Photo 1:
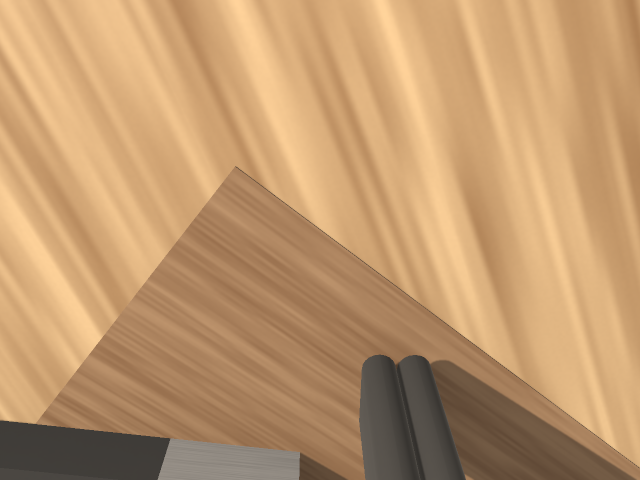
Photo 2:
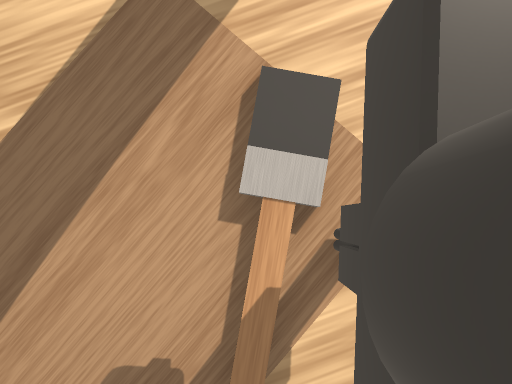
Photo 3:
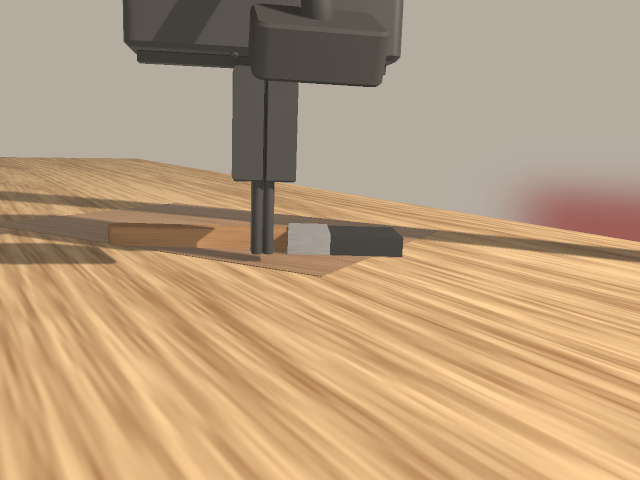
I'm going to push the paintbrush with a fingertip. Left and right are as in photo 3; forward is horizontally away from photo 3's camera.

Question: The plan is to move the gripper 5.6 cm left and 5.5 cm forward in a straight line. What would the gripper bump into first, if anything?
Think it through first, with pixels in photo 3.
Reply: Path of the gripper's tip: [261, 251] to [185, 233]
Height above the table: 0.5 cm to 0.5 cm
After 3.4 cm, a finger hits the paintbrush at [230, 229].
Answer: The paintbrush
